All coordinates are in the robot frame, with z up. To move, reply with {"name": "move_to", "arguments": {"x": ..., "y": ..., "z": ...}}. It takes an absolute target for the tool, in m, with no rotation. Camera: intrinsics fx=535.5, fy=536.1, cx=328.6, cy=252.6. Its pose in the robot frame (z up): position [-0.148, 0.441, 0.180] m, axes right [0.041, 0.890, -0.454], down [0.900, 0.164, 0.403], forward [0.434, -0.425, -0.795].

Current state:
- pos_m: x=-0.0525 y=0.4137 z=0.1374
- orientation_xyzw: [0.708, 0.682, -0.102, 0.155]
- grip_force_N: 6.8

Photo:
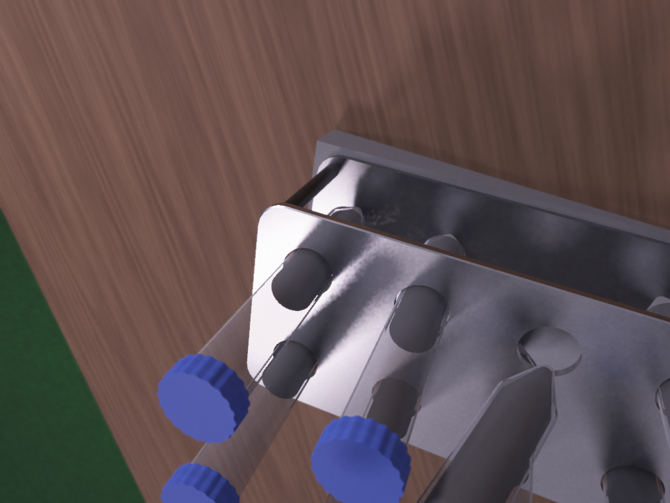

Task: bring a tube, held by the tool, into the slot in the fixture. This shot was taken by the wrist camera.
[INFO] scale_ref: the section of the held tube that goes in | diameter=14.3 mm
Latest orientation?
[0.708, 0.682, -0.102, 0.155]

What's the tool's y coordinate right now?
0.4137

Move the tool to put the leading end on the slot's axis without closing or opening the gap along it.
{"name": "move_to", "arguments": {"x": -0.0511, "y": 0.4143, "z": 0.1373}}
